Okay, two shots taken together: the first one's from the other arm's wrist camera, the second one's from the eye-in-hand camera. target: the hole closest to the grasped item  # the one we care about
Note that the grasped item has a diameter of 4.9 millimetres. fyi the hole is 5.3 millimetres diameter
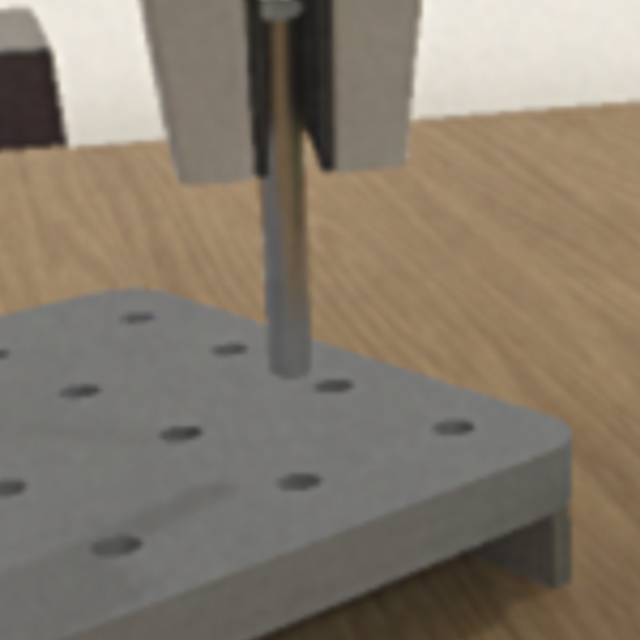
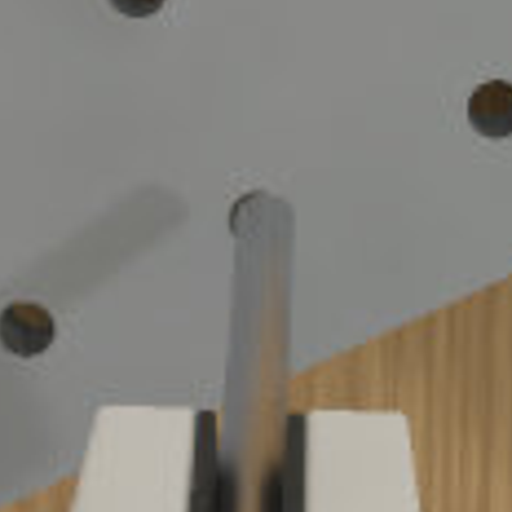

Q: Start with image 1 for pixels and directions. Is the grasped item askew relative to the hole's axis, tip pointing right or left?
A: Left
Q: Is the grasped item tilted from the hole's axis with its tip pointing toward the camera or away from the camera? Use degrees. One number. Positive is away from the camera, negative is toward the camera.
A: +21.1
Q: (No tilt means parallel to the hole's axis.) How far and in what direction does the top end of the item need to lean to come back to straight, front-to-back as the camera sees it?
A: 21.1° away from the camera
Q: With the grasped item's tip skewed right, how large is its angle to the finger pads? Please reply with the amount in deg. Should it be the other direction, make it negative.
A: 0.0
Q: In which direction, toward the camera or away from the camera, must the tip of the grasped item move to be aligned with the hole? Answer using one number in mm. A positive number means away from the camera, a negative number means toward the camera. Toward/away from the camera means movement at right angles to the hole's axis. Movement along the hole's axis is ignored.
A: -4.3
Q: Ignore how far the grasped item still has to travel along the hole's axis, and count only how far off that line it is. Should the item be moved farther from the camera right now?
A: No
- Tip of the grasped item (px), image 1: (290, 365)
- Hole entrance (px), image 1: (298, 482)
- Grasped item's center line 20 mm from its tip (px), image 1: (283, 211)
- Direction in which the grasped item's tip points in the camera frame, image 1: [-0.10, 0.67, 0.74]
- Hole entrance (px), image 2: (258, 220)
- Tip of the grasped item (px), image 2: (266, 216)
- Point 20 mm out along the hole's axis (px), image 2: (249, 296)
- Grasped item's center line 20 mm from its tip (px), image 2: (256, 382)
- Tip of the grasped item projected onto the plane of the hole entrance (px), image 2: (270, 175)
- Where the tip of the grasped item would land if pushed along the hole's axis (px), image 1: (300, 467)
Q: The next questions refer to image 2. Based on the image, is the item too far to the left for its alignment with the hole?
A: No
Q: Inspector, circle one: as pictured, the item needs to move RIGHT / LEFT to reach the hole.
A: Left
